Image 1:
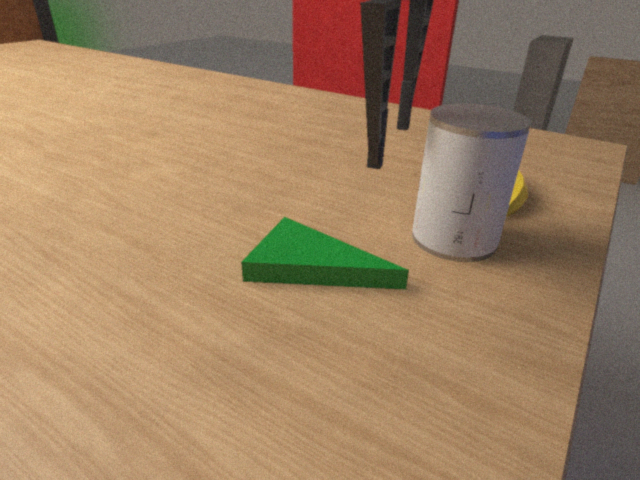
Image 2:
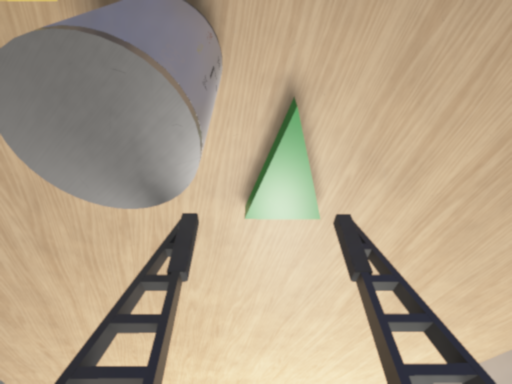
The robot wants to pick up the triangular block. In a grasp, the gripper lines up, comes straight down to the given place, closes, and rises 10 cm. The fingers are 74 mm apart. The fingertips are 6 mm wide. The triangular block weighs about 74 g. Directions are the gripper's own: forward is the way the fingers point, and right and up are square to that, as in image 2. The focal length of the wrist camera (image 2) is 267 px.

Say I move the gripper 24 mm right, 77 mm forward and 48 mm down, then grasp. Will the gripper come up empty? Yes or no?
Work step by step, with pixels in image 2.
Open fingertips: (245, 191) and (328, 192)
Their height above the table: 24 mm
Way in: clear.
Between the pads: nothing. They close 5 mm short of it.
Answer: Yes

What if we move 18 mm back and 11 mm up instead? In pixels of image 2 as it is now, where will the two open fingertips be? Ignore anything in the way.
(190, 229) and (347, 229)

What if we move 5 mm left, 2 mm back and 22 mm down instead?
(194, 246) and (319, 247)
